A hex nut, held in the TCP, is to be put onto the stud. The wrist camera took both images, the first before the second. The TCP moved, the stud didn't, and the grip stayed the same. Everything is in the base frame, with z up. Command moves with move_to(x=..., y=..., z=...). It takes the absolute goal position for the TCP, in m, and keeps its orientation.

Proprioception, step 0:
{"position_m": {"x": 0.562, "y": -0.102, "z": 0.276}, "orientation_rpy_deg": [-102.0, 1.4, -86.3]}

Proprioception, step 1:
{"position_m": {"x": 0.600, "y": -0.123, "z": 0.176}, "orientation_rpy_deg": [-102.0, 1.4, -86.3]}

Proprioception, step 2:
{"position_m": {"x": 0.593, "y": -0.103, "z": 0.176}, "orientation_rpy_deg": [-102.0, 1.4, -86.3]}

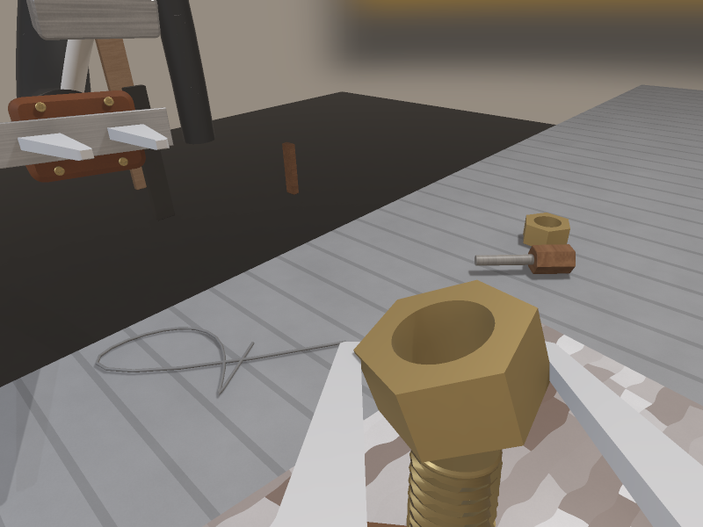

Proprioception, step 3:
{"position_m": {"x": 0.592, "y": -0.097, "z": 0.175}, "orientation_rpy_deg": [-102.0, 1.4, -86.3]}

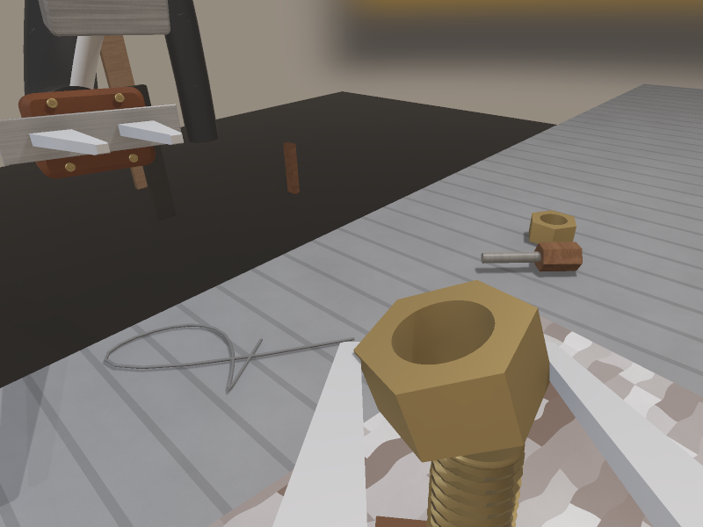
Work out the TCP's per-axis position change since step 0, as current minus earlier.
{"x": 0.030, "y": 0.005, "z": -0.101}
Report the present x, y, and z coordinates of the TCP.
{"x": 0.592, "y": -0.097, "z": 0.175}
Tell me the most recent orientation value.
[-102.0, 1.4, -86.3]
